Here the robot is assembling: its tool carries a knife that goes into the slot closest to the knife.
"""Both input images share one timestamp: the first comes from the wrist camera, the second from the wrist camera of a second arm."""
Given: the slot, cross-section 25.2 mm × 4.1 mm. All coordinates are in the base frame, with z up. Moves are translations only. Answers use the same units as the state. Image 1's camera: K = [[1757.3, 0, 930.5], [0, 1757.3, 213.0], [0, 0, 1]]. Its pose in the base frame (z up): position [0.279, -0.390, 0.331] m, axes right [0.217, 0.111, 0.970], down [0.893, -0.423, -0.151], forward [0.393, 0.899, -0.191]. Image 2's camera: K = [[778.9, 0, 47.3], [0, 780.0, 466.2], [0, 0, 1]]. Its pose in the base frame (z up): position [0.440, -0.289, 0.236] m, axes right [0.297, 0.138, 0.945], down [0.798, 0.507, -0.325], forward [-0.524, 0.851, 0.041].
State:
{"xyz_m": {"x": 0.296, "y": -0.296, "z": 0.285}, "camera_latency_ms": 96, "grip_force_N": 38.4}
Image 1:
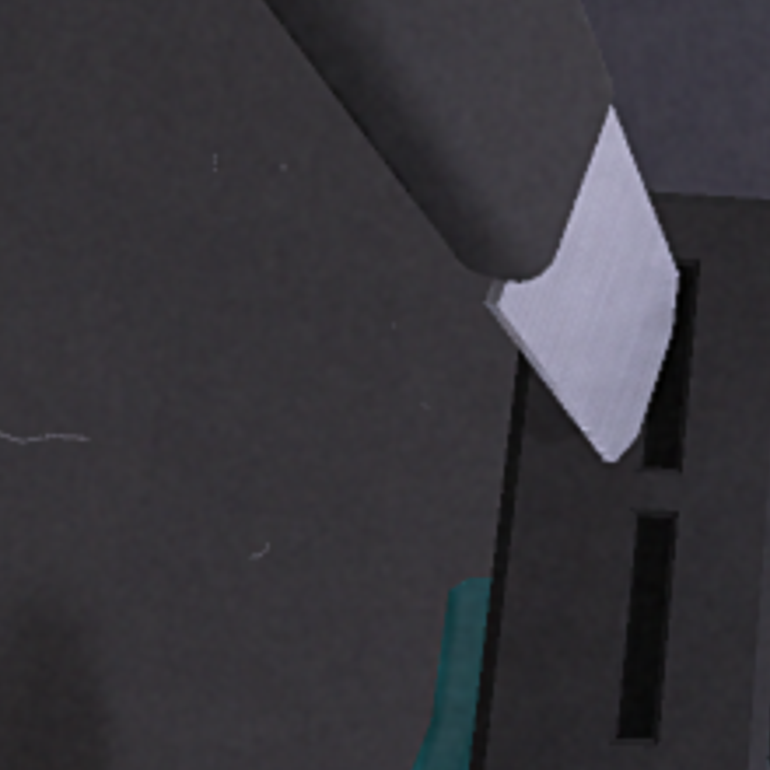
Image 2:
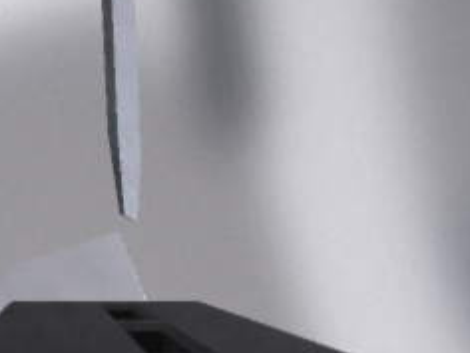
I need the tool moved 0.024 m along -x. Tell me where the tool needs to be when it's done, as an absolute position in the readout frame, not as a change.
{"x": 0.272, "y": -0.296, "z": 0.285}
